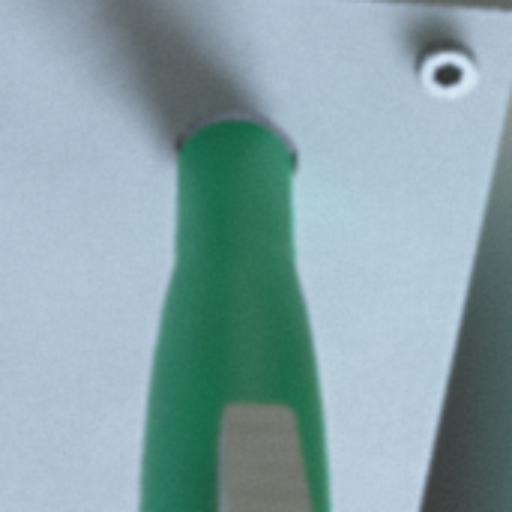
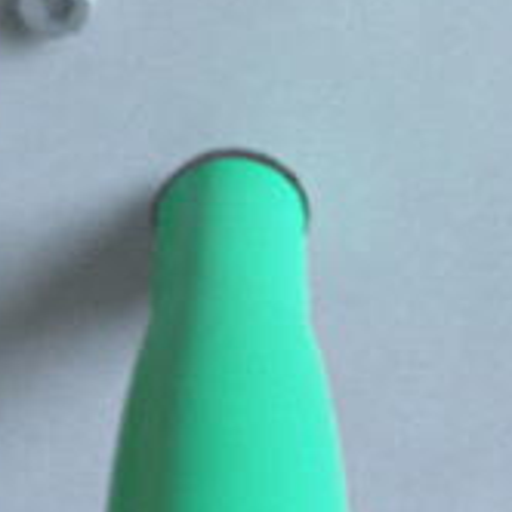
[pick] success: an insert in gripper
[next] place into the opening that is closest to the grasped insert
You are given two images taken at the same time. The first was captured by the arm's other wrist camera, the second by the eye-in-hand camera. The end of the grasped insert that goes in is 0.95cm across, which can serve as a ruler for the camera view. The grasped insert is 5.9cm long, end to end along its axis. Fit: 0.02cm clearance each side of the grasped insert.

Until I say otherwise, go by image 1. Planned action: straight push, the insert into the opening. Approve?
Yes. It's lined up and straight, so slide it straight in.
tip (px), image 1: (234, 162)
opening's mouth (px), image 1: (235, 160)
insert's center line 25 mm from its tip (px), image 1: (234, 380)
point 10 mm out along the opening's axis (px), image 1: (235, 241)
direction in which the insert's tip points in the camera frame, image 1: [0.05, -0.54, 0.84]
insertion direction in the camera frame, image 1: [0.05, -0.54, 0.84]
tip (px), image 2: (230, 219)
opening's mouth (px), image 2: (229, 217)
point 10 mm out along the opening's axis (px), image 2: (228, 299)
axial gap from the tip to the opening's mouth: 0.2 mm
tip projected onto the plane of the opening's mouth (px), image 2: (230, 217)
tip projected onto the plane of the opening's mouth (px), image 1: (234, 160)
